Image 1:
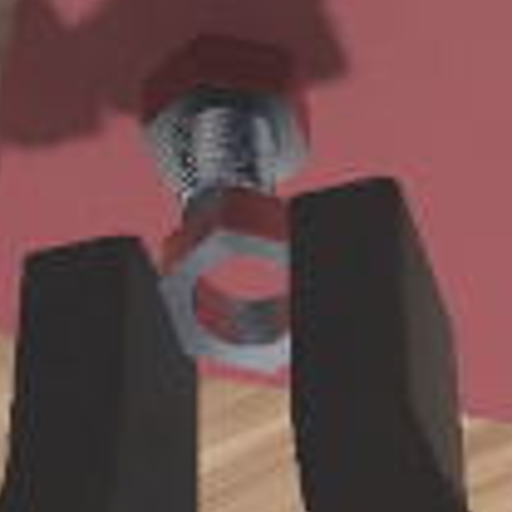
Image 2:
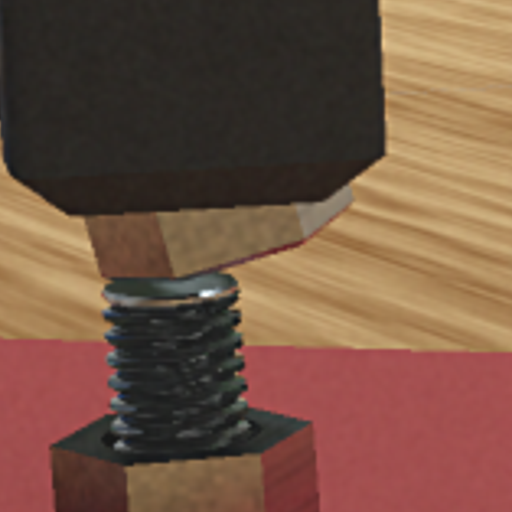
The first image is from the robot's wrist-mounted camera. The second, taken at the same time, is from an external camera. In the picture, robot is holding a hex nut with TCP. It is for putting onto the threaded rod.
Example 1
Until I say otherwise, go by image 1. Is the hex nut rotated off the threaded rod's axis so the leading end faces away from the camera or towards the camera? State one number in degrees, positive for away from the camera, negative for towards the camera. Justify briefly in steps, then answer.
If it were straight, the hex nut would be seen about 46° from end-on
It's seen about 34° from end-on
Its rear end leans 46 - 34 = 12° towards the camera, so its leading end points away from the camera
=> 12

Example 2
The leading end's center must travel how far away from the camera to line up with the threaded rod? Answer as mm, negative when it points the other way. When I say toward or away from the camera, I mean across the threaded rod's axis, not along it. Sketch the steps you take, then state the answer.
Image 1: leading end at (251, 255), threaded rod at (225, 215)
Image 2: leading end at (229, 244), threaded rod at (169, 283)
Let g be the gap along the axis, d the offset away from image 1's camera, and s the offset to the right in image 1
s ≈ 1.7 mm
In image 1 it looks 2.5 mm out along the axis: 0.7 g + 0.71 d - 0.01 s = 2.5
In image 2 it looks 1.4 mm out along the axis: 0.98 g - 0.05 d + 0.19 s = 1.4
Solving: g = 1.2 mm, d = 2.3 mm
=> -2.3

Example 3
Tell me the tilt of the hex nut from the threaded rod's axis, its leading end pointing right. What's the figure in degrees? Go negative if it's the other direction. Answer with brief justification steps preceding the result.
Leading end at (251, 255)
10 mm back along its center line: (241, 350)
If it were straight, that would be at (250, 375)
The difference has a component of 9.5 px left
At about 16.88 px/mm, that's 9.5 / 16.88 = 0.6 mm
Its rear end leans asin(0.6 / 10) = 3° that way, so its leading end points right
=> 3
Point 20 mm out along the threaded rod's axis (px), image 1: (221, 465)
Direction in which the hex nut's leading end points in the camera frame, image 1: [0.05, -0.58, 0.81]
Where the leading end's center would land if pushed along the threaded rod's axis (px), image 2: (231, 273)
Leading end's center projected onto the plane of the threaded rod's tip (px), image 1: (251, 241)
